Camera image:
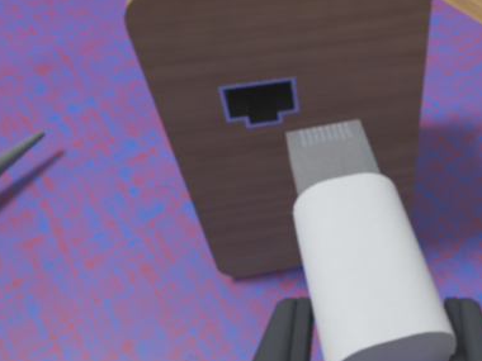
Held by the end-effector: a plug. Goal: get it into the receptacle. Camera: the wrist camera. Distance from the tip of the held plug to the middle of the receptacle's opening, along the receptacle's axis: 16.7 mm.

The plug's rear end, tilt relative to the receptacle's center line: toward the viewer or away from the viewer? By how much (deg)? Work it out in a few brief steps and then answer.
Tip at (324, 140)
30 mm back along its center line: (373, 301)
If it were straight, that would be at (363, 308)
The difference has a component of 4.8 px toward the viewer
At about 3.86 px/mm, that's 4.8 / 3.86 = 1.2 mm
Its rear end leans asin(1.2 / 30) = 2° that way, so its tip points away from the viewer
=> 2 degrees toward
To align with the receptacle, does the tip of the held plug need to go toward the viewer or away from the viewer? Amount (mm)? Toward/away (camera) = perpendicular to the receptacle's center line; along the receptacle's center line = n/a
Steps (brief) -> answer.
Tip at (324, 140), receptacle at (260, 99)
Gap along the axis ≈ 16.7 mm
Pushed straight in, it lands at (309, 75)
Its miss has a component of 16.0 px toward the viewer
Scale that way ≈ 4.3 px/mm
Offset = 16.0 / 4.3 = 3.7 mm
=> 3.7 mm away
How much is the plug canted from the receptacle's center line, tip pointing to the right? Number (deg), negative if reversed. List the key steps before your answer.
Tip at (324, 140)
30 mm back along its center line: (373, 301)
If it were straight, that would be at (363, 308)
The difference has a component of 10.3 px to the right
At about 8.12 px/mm, that's 10.3 / 8.12 = 1.3 mm
Its rear end leans asin(1.3 / 30) = 2° that way, so its tip points to the left
=> -2
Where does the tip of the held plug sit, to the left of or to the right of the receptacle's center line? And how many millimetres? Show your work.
Tip at (324, 140), receptacle at (260, 99)
Gap along the axis ≈ 16.7 mm
Pushed straight in, it lands at (309, 75)
Its miss has a component of 52.4 px to the right
Scale that way ≈ 5.57 px/mm
Offset = 52.4 / 5.57 = 9.4 mm
=> 9.4 mm right
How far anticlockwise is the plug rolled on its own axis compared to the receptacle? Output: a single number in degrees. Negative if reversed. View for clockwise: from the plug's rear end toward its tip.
0
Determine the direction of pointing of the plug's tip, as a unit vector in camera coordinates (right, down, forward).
[-0.27, -0.68, 0.68]
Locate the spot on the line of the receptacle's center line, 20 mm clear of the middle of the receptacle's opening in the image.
(270, 181)
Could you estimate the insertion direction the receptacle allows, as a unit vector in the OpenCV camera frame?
[-0.23, -0.72, 0.66]
